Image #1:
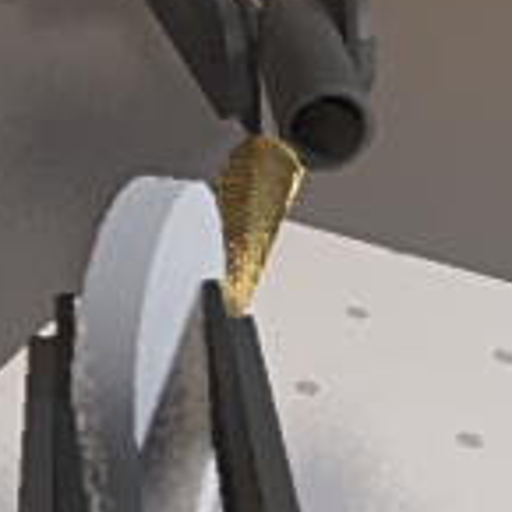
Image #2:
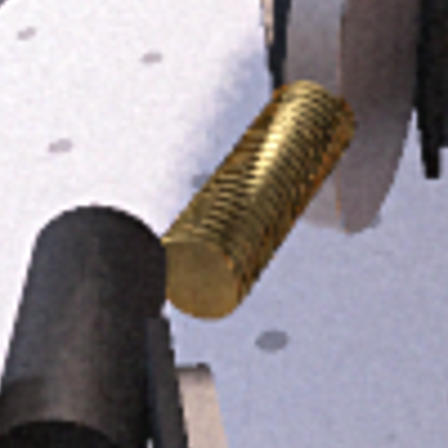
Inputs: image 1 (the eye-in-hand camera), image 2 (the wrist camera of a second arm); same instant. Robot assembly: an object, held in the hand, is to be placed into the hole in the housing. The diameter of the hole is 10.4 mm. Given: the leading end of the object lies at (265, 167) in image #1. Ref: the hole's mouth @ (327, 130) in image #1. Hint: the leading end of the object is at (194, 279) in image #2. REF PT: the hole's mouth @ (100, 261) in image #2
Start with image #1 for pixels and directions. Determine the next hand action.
Tilt the object's back end 20° to the right and 8° further from the camera, pivoting on its tip. Shift the object 9.2 mm to the right and 1.2 mm nearer to the camera. Then slide it straight in.
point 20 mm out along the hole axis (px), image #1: (357, 213)
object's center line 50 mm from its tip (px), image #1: (146, 409)
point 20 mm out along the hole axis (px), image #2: (119, 153)
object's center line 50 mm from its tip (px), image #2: (369, 41)
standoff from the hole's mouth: 2.3 mm
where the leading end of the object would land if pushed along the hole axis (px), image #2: (193, 293)
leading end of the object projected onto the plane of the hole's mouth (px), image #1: (263, 158)
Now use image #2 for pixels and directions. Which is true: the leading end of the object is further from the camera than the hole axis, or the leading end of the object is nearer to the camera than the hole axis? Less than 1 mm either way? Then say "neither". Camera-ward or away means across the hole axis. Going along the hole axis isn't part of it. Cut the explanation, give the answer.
further
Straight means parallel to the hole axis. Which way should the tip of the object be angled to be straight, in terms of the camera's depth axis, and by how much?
Toward the camera, 6°
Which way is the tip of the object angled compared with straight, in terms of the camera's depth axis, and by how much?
Away from the camera, 6°
